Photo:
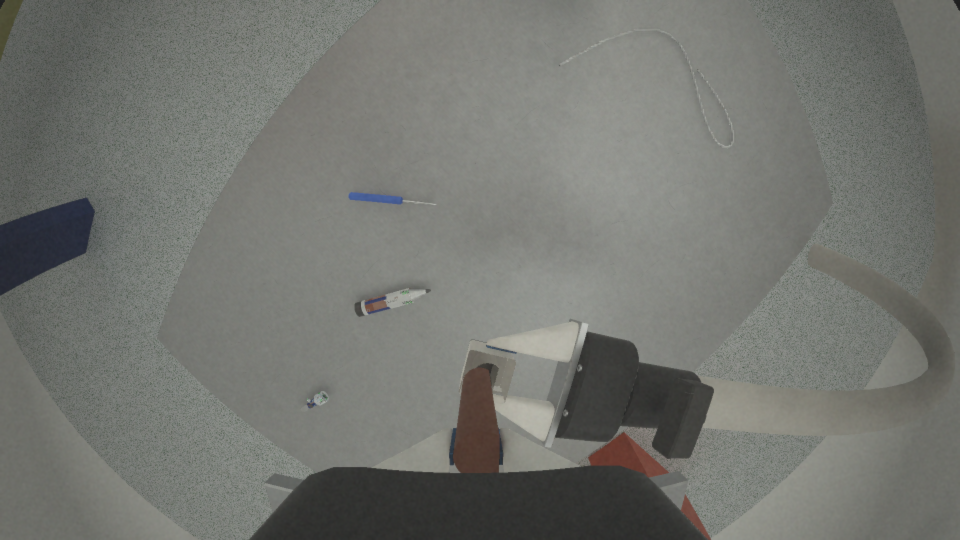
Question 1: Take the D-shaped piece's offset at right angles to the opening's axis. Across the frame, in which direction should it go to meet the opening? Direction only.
right
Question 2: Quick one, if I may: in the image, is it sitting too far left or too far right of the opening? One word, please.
left
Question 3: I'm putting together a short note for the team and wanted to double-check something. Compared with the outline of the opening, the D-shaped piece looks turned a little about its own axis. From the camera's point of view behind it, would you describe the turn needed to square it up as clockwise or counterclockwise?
Clockwise
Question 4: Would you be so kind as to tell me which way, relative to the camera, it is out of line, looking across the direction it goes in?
Toward the camera
